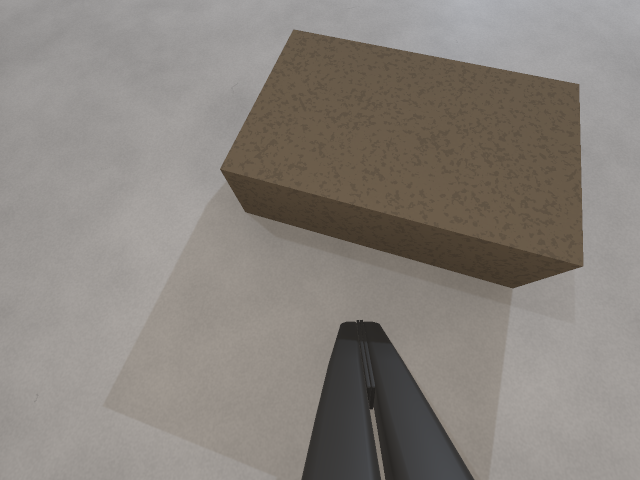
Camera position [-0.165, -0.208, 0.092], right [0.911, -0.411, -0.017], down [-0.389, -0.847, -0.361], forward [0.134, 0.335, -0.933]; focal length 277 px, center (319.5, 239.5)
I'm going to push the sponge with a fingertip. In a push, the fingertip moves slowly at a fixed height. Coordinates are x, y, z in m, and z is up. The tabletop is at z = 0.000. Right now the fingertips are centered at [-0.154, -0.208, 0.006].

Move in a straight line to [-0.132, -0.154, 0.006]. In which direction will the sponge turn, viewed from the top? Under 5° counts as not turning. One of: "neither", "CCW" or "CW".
CW

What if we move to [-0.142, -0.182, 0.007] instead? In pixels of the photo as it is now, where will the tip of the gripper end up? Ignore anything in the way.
[356, 238]

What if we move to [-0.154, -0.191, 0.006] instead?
[332, 279]

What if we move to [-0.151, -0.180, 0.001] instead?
[327, 248]

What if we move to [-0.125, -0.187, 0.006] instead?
[405, 231]

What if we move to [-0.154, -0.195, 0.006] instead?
[339, 289]
